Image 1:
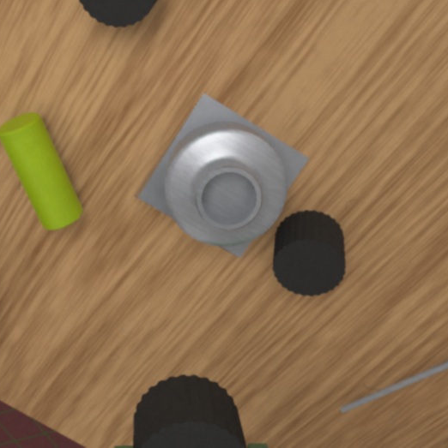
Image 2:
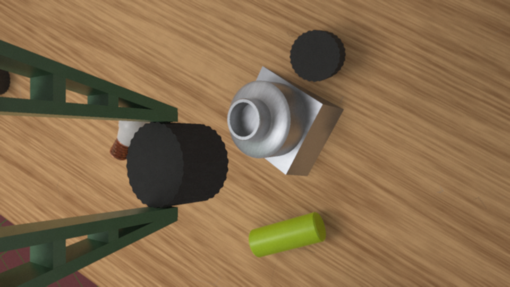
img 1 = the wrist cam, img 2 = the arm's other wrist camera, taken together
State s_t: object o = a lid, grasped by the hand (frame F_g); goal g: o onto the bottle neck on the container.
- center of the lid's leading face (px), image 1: [186, 421]
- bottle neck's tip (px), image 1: [229, 198]
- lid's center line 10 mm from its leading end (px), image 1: [188, 443]
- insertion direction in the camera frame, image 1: [0.04, -0.29, 0.96]
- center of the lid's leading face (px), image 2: [199, 162]
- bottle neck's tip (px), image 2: [242, 119]
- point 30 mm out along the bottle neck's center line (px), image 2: [207, 119]
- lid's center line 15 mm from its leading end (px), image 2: [168, 164]
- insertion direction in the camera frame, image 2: [0.60, -0.04, 0.80]
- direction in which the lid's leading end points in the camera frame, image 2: [0.60, 0.00, 0.80]
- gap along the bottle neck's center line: 79.2 mm
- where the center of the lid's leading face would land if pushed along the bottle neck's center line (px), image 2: [306, 150]
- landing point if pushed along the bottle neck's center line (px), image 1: [181, 303]

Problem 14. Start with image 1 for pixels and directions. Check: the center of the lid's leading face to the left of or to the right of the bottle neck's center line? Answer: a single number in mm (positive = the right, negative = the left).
-23.1

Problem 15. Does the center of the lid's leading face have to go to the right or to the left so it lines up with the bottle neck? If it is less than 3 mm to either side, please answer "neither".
right

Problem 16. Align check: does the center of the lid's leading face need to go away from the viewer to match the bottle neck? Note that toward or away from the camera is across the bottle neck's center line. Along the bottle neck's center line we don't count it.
no

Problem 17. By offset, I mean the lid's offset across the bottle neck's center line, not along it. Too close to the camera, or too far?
Too far.
